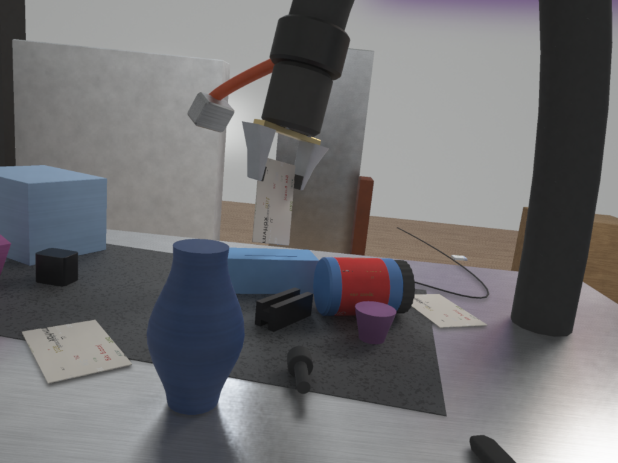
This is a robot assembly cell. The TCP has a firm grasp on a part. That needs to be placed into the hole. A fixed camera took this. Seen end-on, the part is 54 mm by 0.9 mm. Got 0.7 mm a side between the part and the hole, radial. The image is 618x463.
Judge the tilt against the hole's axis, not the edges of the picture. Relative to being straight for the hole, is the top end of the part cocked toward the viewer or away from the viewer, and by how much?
Away from the viewer, 15.4°
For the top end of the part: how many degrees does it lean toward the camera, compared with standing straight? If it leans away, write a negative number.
-15.4°
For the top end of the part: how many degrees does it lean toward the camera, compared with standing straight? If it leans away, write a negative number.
-15.4°
